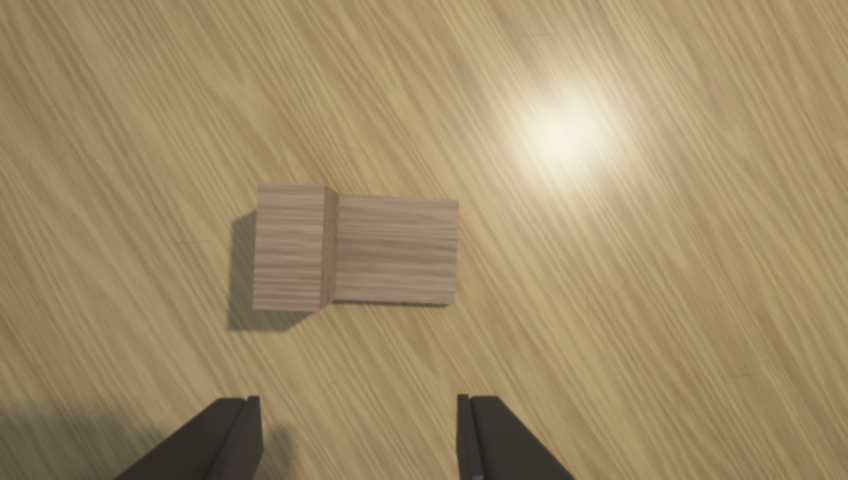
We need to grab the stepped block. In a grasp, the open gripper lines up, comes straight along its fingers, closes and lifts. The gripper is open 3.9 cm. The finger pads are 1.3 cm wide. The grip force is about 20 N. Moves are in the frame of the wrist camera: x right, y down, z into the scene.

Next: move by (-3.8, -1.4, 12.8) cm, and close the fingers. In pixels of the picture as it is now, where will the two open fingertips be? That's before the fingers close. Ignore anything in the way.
(258, 292) and (349, 292)

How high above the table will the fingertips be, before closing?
3.3 cm

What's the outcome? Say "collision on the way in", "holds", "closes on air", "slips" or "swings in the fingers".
holds
